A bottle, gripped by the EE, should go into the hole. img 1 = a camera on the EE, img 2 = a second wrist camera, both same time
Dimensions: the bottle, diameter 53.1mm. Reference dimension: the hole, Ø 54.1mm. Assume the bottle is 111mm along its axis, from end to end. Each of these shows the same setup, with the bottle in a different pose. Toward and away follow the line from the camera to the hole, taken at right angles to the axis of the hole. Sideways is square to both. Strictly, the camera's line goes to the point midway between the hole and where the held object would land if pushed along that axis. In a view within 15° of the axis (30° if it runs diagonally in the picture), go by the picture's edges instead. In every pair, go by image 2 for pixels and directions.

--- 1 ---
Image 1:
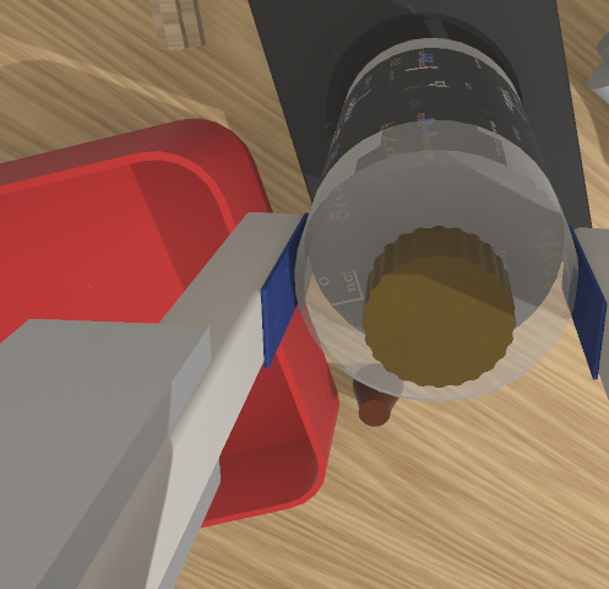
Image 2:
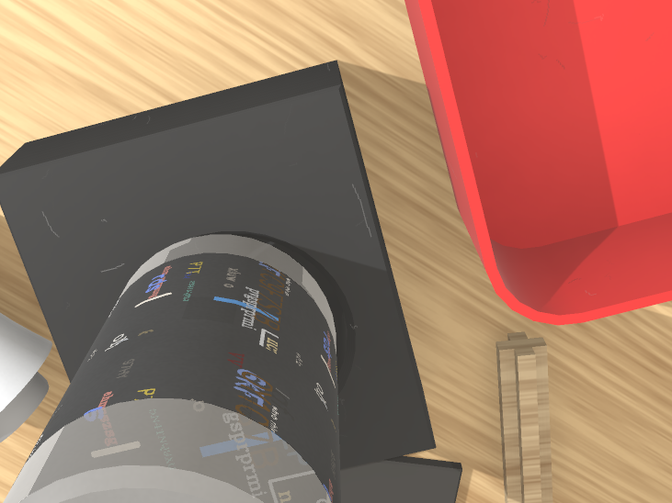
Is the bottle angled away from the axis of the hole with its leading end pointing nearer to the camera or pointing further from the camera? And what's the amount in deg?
Further, 3 degrees
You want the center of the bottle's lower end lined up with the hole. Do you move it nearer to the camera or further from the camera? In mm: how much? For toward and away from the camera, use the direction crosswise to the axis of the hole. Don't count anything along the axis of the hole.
Further, 2.6 mm
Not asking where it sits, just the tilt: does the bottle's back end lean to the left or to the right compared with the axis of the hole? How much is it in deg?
Left, 2 degrees
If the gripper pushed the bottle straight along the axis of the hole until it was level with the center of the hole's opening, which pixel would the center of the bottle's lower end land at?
(226, 330)
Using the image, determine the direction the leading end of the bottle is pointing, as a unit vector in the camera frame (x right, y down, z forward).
[0.03, -0.25, 0.97]

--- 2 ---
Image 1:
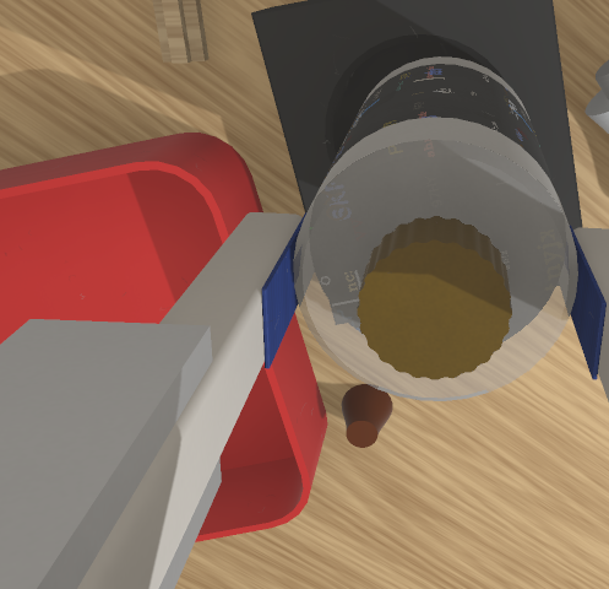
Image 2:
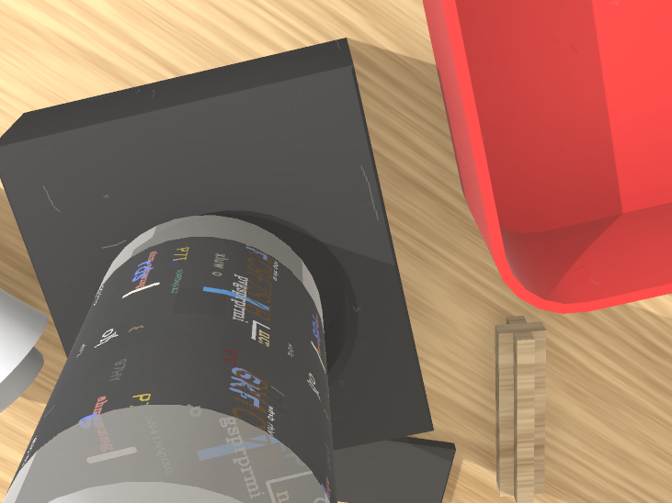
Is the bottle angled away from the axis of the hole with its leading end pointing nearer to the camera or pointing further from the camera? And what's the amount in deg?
Further, 2 degrees
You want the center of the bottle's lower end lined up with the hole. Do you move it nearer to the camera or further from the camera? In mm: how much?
Further, 1.7 mm
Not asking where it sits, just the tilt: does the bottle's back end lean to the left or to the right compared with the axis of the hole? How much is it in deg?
0 degrees
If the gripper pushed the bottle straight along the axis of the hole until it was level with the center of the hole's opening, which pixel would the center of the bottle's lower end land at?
(211, 311)
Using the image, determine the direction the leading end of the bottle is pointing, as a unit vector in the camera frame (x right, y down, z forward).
[-0.01, -0.31, 0.95]

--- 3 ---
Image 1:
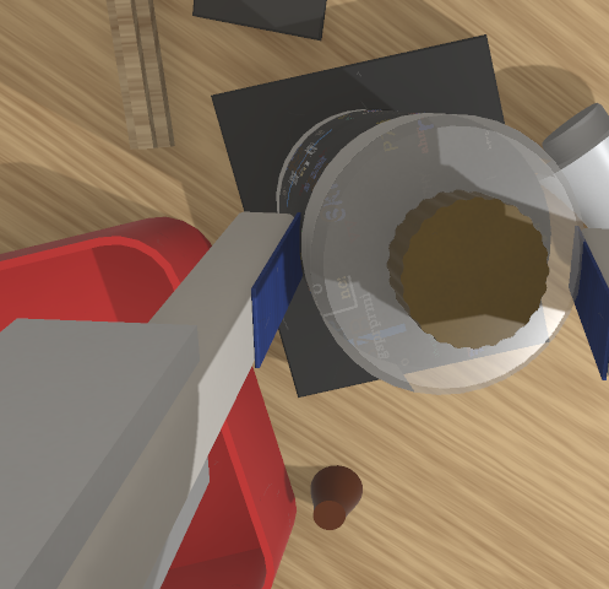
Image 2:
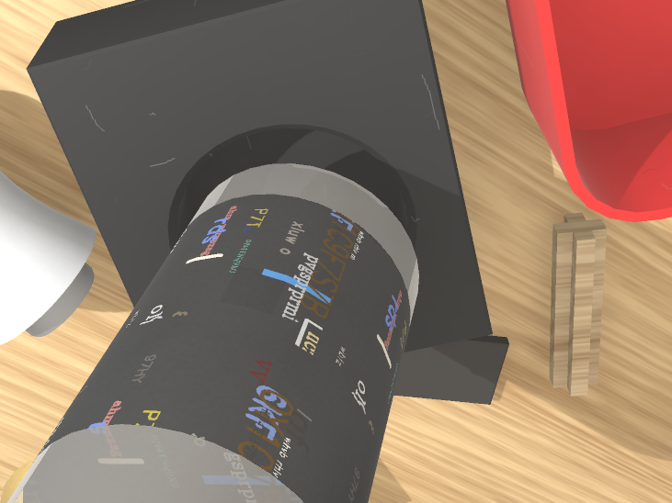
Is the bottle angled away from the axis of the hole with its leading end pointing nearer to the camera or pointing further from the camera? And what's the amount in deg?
Nearer, 1 degree
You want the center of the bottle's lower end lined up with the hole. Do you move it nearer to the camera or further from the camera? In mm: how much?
Nearer, 2.2 mm
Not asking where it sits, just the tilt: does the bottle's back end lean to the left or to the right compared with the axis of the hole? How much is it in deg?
Left, 15 degrees
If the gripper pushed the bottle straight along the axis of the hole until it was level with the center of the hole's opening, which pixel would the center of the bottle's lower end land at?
(303, 243)
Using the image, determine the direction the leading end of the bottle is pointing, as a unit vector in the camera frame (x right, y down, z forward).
[0.26, -0.49, 0.83]

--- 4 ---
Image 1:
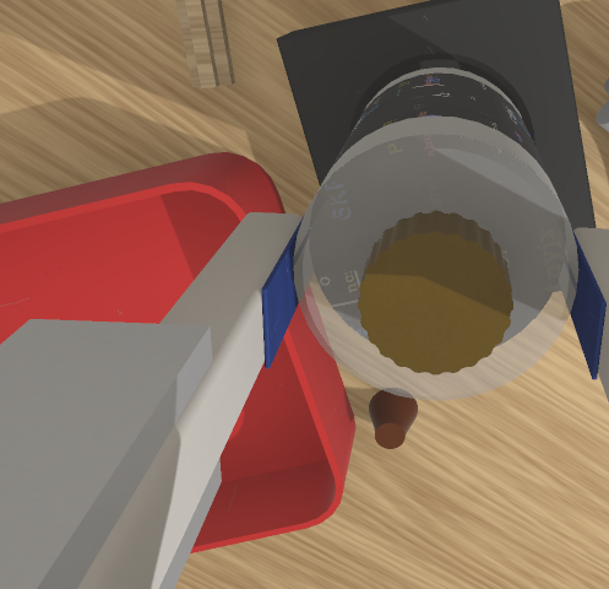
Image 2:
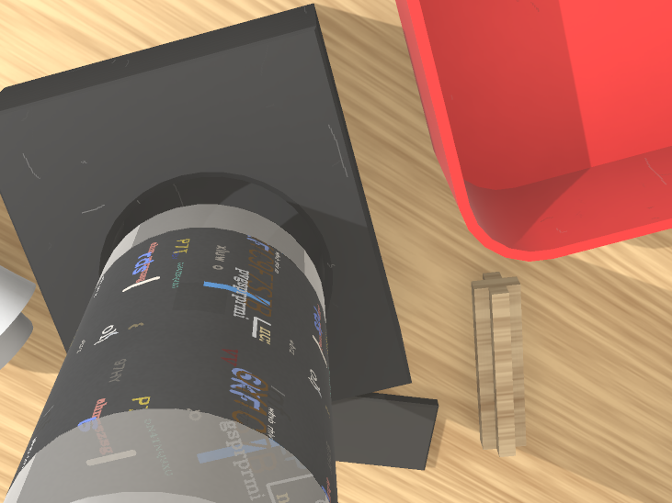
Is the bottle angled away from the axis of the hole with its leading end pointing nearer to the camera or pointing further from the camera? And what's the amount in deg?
0 degrees
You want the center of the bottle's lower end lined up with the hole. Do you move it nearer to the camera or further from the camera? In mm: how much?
0.0 mm
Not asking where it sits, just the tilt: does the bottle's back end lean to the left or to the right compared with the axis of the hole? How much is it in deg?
0 degrees
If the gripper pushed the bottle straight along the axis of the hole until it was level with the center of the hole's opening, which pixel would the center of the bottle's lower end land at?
(216, 281)
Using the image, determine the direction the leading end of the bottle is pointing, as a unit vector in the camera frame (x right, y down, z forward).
[0.00, -0.35, 0.94]

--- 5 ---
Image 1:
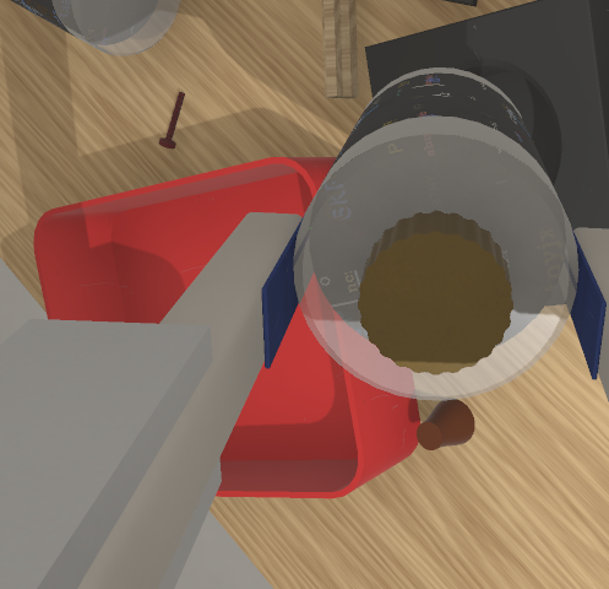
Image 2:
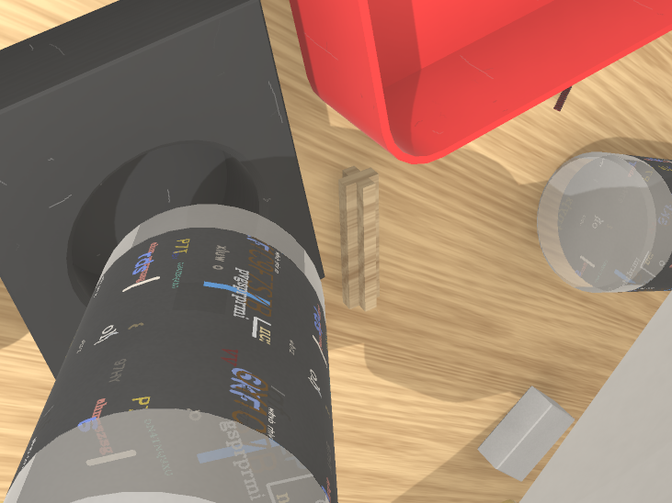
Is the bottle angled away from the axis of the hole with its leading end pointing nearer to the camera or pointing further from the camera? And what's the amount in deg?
Further, 24 degrees
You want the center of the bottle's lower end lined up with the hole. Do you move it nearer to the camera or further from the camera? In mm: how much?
Further, 4.8 mm
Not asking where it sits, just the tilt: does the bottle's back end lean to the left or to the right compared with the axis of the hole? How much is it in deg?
Left, 21 degrees
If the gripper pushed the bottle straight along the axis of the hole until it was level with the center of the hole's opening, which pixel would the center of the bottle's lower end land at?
(157, 232)
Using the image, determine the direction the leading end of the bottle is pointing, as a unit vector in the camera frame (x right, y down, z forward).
[0.00, -0.35, 0.94]

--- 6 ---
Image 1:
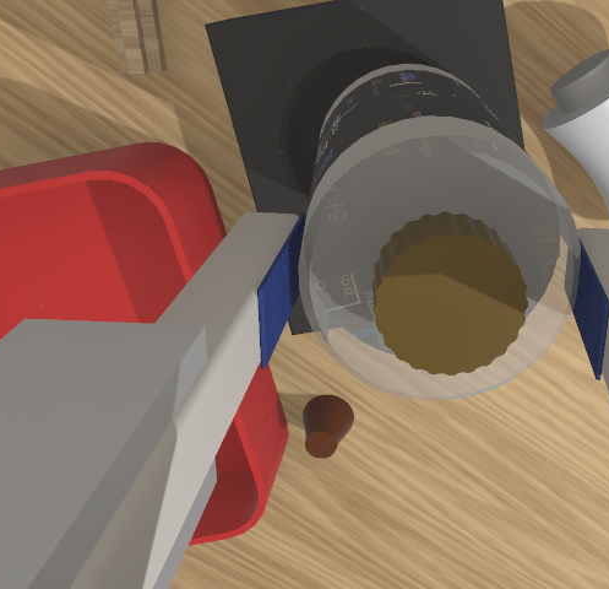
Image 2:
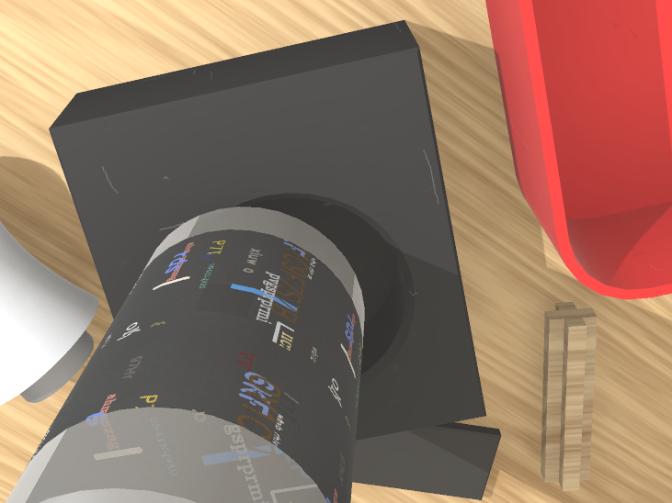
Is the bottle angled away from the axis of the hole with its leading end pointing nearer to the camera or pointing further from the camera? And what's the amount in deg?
Further, 1 degree
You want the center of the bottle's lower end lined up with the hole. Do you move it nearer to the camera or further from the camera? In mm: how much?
Further, 0.5 mm
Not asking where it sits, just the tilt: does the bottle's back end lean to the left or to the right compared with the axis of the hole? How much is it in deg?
Left, 6 degrees
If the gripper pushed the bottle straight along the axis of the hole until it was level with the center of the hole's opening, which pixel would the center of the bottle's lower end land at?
(252, 301)
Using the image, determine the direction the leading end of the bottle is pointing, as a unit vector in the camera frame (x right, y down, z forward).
[0.11, -0.34, 0.93]
